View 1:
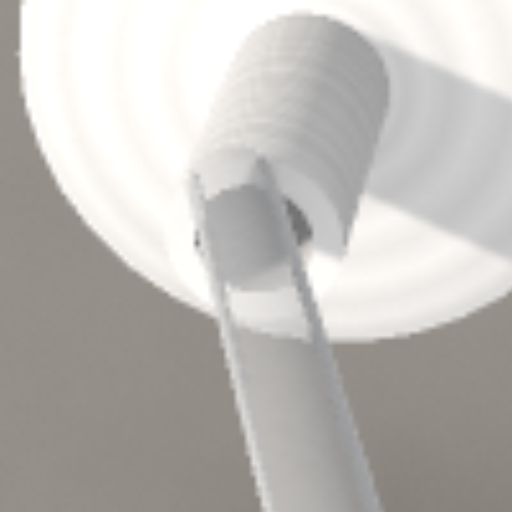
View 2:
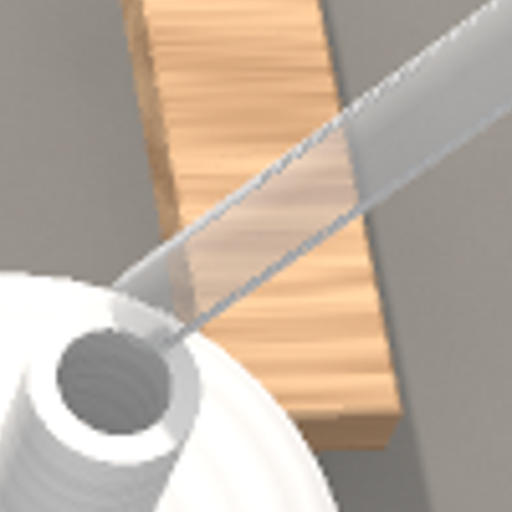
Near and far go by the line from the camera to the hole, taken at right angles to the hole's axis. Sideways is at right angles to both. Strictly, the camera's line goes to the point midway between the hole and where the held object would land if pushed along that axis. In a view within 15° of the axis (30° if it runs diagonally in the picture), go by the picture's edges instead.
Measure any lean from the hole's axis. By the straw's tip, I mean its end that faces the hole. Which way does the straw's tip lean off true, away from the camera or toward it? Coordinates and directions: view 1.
Away
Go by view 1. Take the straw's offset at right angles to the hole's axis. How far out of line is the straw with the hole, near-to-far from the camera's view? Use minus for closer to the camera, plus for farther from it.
-5.3 mm
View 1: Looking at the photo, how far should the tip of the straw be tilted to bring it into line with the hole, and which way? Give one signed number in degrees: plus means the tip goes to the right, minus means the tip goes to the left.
14°
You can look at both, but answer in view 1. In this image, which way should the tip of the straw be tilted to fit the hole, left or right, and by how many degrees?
Right, 14 degrees
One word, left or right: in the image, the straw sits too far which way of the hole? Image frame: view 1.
left
